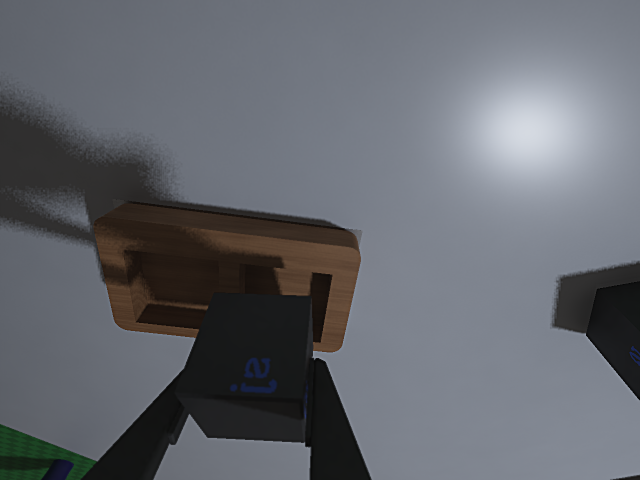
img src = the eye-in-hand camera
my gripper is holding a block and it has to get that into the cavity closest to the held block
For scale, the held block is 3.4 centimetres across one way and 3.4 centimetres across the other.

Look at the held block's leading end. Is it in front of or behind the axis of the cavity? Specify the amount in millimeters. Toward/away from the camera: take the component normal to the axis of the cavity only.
In front, 1 mm
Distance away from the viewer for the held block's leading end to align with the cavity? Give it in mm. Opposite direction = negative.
1
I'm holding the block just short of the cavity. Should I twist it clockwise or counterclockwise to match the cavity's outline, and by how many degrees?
Clockwise, 7 degrees.
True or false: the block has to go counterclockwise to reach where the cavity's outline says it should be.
False.
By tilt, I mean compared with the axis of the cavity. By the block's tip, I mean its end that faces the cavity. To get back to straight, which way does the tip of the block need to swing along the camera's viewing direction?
Away from the camera
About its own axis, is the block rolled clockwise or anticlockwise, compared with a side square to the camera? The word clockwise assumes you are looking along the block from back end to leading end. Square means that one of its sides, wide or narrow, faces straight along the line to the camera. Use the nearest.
Anticlockwise
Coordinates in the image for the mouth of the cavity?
(282, 305)
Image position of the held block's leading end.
(268, 320)
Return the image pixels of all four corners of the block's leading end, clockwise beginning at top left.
(217, 292), (309, 295), (311, 344), (234, 341)
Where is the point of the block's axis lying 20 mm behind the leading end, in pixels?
(257, 372)
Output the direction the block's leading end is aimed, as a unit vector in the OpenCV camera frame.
[0.05, -0.65, 0.76]
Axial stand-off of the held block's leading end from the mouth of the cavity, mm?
11 mm
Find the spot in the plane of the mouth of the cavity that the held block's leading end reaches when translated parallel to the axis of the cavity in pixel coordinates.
(272, 302)
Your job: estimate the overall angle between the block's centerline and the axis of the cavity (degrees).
14°
